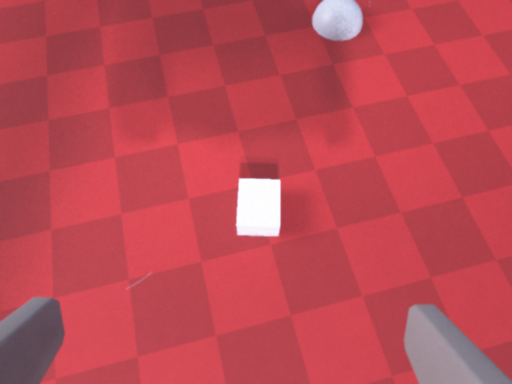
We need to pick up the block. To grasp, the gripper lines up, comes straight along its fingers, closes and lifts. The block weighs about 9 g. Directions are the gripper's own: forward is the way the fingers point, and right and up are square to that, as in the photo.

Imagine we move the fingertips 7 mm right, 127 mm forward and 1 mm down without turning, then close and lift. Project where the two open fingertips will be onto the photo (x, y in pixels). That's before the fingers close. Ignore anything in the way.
(179, 183) and (340, 186)

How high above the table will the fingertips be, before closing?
10 mm

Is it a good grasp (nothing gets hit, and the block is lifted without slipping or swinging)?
Yes.
